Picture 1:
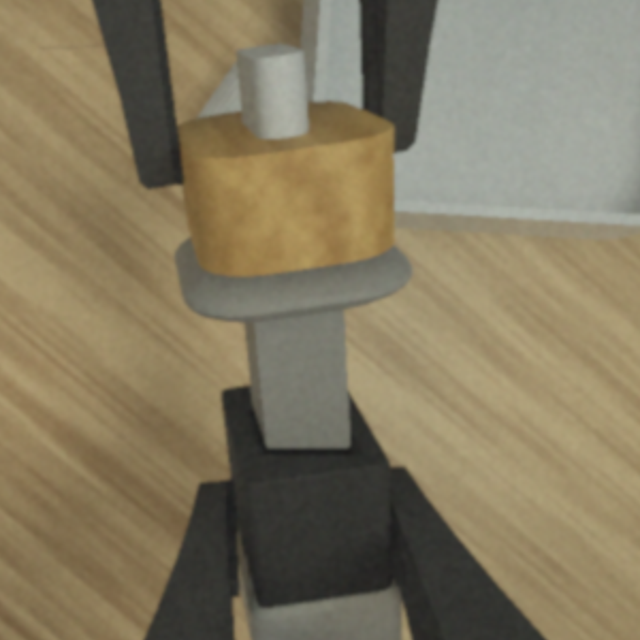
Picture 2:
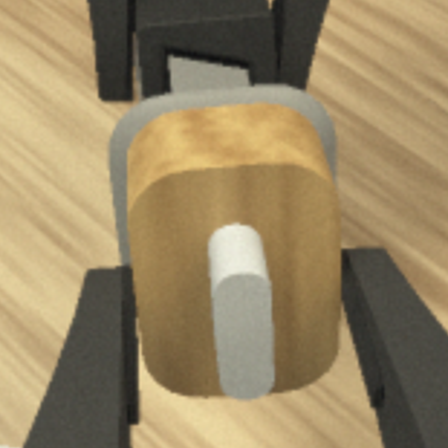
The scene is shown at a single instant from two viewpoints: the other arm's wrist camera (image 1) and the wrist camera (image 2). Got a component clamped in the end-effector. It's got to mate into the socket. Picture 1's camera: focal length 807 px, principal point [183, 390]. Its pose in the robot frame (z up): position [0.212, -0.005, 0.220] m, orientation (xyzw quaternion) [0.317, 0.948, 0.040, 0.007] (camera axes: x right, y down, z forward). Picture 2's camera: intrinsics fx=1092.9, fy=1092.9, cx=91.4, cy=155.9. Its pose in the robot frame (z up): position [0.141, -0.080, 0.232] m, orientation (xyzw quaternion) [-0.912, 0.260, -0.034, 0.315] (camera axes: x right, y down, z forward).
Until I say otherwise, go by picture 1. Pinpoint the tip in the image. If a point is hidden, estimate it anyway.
[296, 421]
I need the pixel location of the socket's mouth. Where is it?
[296, 421]
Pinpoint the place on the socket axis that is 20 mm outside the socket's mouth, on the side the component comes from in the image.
[288, 314]
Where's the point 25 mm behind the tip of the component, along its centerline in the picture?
[285, 284]
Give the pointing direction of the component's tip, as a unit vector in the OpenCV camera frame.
[0.13, 0.89, 0.44]
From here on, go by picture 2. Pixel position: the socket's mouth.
[210, 109]
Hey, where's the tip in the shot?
[210, 110]
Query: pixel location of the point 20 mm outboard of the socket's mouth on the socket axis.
[219, 171]
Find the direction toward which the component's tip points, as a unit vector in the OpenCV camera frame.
[0.02, -0.53, 0.85]
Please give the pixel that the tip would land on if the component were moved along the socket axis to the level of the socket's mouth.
[210, 109]
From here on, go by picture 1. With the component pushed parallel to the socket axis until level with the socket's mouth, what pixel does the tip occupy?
[296, 421]
